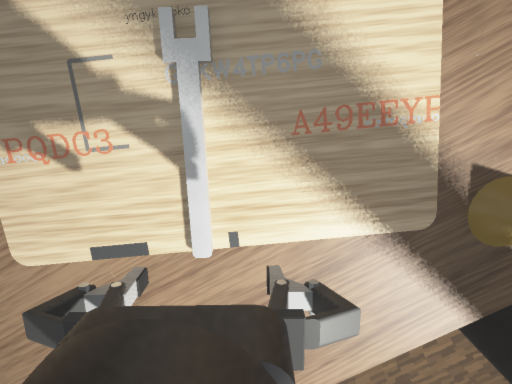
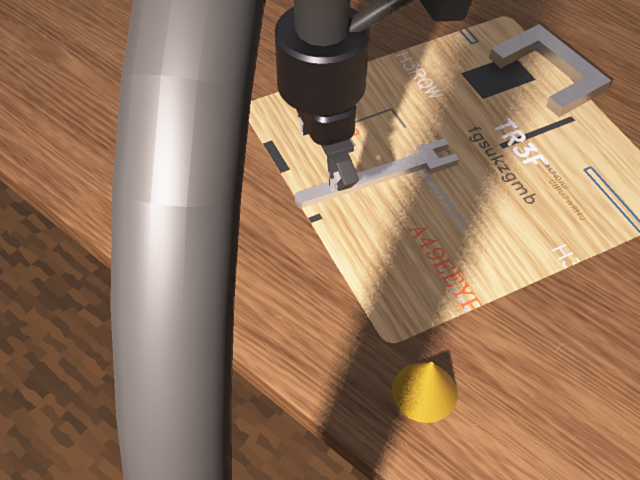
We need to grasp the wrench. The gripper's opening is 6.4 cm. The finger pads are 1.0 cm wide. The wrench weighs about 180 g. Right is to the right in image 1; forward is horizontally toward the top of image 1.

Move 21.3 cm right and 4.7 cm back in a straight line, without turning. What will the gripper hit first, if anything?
Nothing
